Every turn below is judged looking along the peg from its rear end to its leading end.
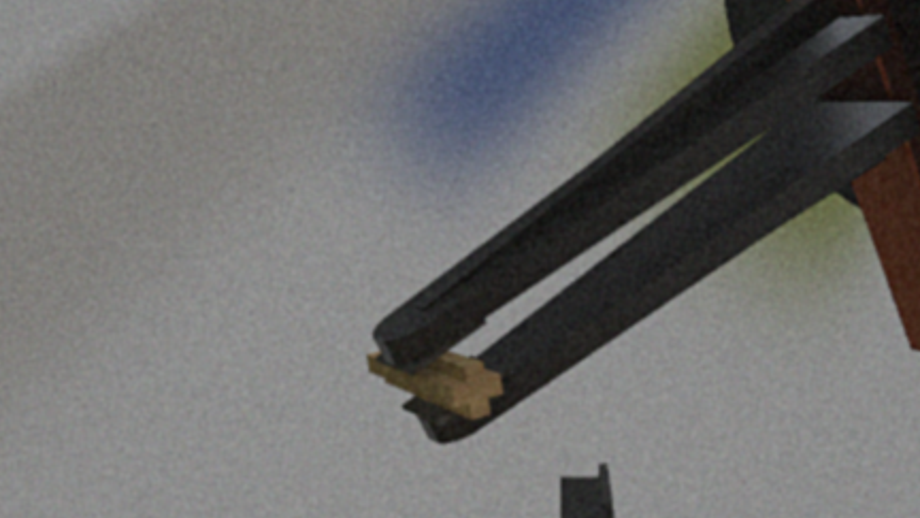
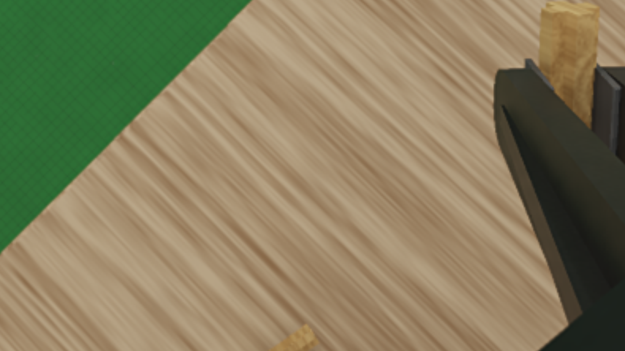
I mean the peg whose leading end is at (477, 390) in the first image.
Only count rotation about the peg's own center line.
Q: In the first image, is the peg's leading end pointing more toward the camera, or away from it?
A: toward

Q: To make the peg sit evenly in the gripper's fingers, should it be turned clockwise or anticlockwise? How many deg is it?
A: clockwise, 20°
